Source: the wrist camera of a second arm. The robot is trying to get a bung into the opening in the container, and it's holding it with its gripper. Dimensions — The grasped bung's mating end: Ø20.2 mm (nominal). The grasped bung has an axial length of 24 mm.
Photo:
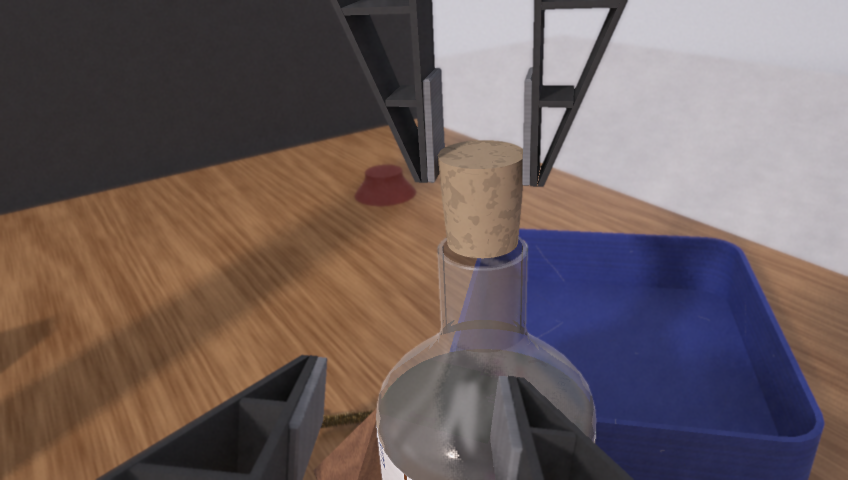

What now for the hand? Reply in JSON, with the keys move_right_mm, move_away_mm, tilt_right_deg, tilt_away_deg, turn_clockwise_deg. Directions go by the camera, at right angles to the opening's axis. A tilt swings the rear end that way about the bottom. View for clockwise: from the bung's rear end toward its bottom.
{"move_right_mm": -0.1, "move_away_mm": -0.1, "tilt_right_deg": 0, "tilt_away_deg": 0, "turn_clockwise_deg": 0}

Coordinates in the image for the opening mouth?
(482, 247)

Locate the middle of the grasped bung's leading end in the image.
(482, 241)

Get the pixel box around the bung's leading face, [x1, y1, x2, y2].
[447, 226, 517, 258]

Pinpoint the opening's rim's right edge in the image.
(522, 246)

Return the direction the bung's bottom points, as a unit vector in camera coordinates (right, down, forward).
[0.05, 0.89, 0.45]

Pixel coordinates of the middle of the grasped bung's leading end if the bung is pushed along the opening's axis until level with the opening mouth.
(482, 246)

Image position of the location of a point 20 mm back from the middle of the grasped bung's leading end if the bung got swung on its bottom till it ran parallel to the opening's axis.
(481, 169)

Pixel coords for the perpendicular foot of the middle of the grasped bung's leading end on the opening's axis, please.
(482, 241)
